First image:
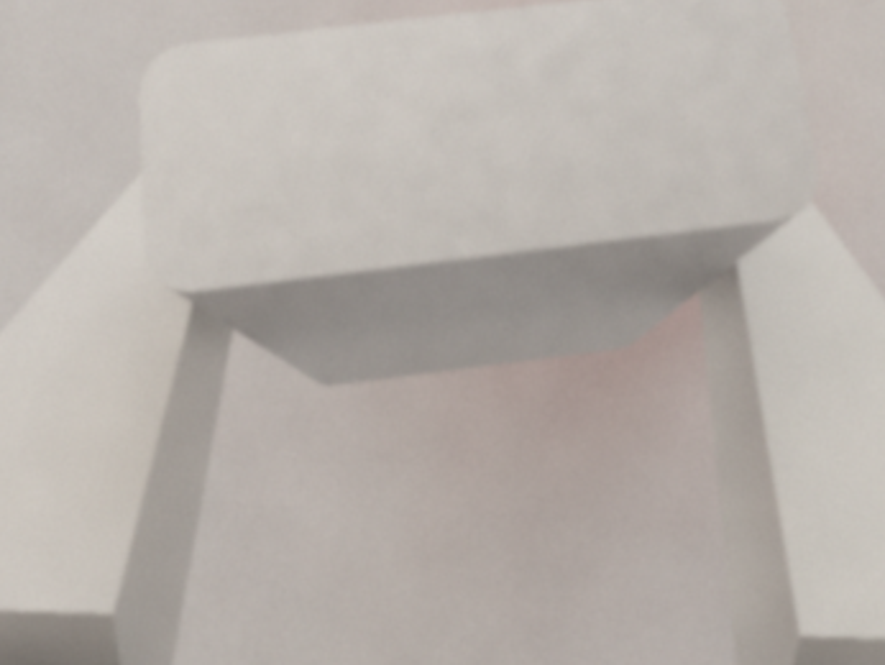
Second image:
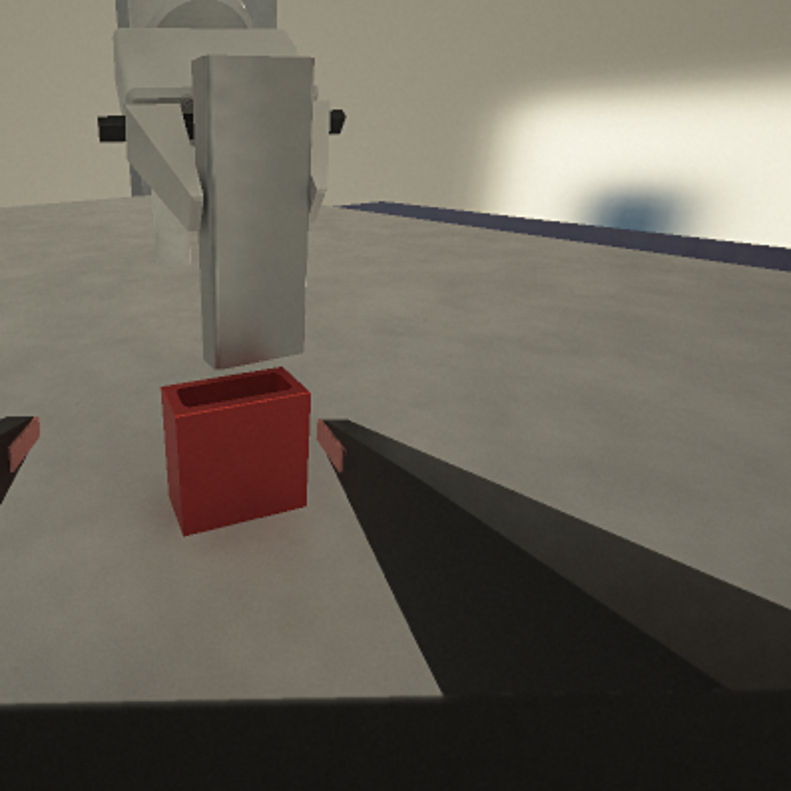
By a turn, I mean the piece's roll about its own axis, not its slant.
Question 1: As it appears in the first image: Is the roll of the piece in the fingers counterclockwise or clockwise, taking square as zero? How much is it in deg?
9° counterclockwise

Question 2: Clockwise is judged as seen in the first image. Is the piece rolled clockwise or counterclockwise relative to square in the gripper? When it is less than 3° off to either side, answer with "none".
Counterclockwise

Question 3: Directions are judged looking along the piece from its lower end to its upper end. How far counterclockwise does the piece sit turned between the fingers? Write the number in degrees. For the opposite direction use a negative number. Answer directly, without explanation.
-9

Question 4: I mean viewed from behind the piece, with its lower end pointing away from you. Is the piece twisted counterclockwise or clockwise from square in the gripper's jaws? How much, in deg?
9° counterclockwise
